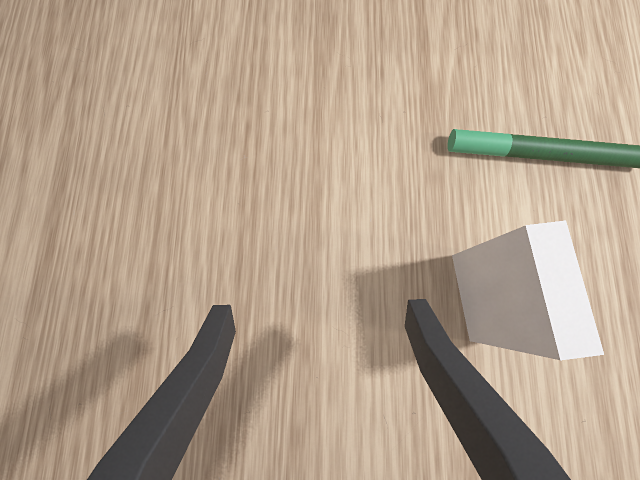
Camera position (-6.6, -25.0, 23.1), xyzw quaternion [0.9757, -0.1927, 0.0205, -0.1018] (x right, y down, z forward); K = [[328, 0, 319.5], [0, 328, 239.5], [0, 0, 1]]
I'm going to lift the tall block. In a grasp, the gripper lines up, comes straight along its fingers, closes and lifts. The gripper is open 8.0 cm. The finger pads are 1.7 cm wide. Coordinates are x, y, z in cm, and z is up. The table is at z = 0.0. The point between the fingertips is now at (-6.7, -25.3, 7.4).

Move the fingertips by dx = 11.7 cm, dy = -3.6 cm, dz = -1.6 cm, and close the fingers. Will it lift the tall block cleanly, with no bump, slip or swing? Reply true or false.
true

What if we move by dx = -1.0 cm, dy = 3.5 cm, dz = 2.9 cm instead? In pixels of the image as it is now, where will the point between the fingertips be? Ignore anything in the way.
(263, 242)

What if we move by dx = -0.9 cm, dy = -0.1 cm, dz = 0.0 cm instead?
(302, 325)

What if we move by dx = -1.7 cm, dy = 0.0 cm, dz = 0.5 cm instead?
(283, 331)

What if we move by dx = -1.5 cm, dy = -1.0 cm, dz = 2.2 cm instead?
(294, 357)
